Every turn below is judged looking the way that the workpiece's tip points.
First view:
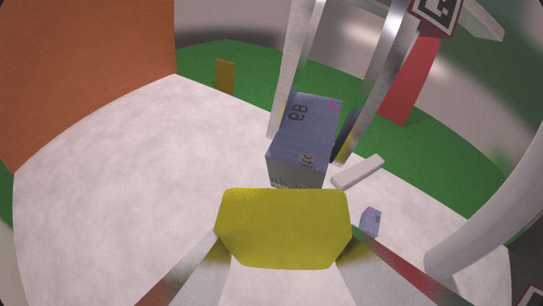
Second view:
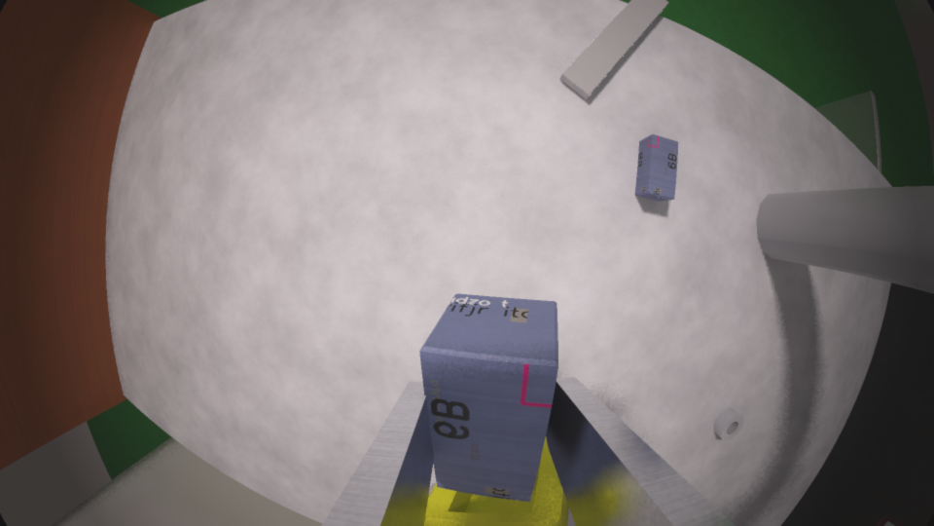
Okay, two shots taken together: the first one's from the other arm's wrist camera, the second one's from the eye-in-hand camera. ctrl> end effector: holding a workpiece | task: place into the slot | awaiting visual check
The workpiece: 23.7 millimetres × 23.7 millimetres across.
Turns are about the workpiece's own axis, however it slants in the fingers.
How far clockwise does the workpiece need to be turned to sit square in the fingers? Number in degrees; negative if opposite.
-13.1

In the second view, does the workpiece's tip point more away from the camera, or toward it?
Away

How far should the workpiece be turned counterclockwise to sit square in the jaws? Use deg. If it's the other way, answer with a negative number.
13.1

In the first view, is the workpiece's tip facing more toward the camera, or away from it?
Toward
